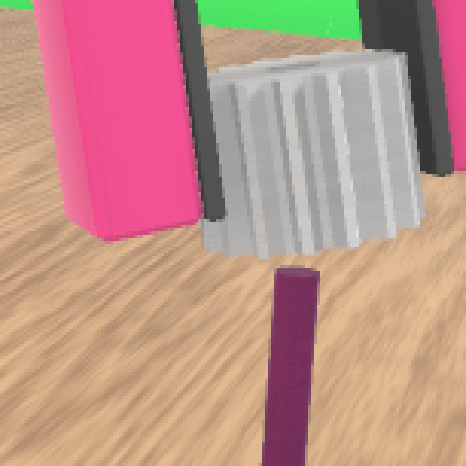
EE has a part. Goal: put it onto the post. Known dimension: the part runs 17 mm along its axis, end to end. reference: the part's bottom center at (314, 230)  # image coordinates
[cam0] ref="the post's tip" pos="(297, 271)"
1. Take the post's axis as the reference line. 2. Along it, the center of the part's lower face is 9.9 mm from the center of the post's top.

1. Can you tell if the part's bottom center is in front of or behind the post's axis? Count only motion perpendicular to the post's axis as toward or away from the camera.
In front

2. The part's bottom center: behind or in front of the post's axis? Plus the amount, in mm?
In front, 24.2 mm

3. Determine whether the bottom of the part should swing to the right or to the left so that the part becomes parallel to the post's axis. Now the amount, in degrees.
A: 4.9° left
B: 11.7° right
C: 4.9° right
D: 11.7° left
D

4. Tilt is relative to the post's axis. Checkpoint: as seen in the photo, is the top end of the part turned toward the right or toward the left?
left

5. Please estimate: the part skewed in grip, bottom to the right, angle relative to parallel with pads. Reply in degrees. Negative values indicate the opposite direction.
0.0

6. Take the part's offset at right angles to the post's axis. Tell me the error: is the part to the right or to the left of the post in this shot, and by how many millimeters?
To the right, 1.5 millimeters
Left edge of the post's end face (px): (275, 269)
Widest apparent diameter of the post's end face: 45 px
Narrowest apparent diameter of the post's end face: 10 px
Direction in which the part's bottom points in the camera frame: [0.13, 0.98, 0.14]
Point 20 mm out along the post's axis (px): (310, 101)
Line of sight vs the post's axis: 77.3°
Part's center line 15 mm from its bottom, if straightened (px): (325, 84)
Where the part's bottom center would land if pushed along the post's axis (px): (307, 324)
